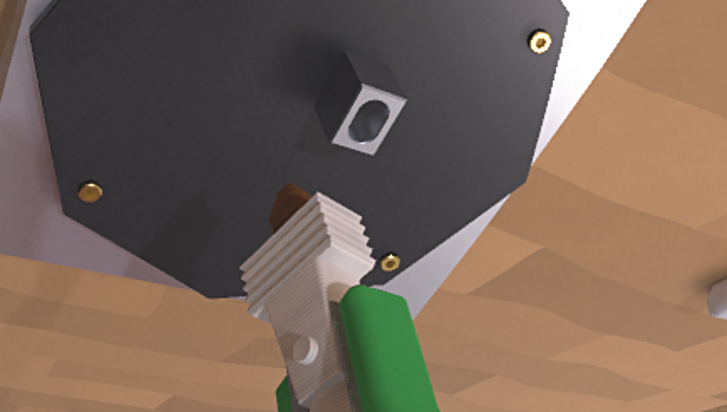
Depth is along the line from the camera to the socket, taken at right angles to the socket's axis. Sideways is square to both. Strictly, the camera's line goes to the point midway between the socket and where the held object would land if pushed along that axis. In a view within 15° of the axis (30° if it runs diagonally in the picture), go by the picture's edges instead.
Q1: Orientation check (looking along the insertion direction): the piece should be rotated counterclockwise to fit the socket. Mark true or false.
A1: True
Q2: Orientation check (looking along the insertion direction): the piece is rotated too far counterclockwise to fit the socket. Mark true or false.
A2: False
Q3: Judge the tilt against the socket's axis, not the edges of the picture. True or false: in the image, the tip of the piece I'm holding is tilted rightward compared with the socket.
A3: True
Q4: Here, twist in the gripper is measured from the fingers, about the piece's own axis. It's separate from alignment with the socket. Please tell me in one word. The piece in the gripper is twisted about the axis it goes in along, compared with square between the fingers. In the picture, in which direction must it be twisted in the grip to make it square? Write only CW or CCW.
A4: CCW
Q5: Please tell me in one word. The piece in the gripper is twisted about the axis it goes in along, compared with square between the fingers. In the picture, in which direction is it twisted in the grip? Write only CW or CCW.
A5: CW
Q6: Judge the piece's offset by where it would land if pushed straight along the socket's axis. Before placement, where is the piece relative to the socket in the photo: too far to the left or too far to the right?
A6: It's too far to the left.
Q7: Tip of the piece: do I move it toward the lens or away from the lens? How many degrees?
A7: Away from the lens, 2°
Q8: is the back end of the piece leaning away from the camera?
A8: yes
